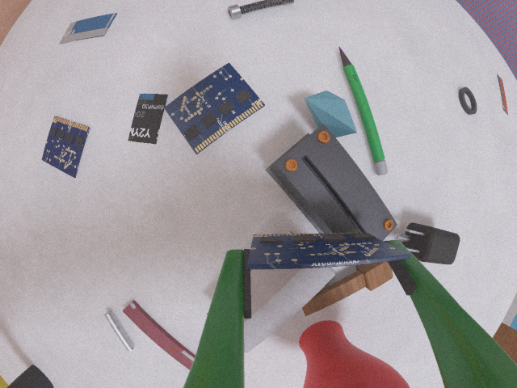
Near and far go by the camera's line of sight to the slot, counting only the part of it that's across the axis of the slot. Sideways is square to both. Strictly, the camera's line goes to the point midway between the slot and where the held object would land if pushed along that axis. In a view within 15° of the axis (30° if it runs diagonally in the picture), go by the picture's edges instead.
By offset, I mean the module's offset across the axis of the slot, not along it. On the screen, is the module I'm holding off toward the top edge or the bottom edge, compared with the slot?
bottom
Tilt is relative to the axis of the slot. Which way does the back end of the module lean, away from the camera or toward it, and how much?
Toward the camera, 3.1 degrees.
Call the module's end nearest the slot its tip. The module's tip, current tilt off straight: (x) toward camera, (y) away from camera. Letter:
y
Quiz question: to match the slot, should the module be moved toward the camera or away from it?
Away from it
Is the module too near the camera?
Yes
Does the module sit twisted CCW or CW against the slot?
It sits twisted 49.1° CCW.
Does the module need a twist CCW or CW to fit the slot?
It needs a 49.1° twist CW.
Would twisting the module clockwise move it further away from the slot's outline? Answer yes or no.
No
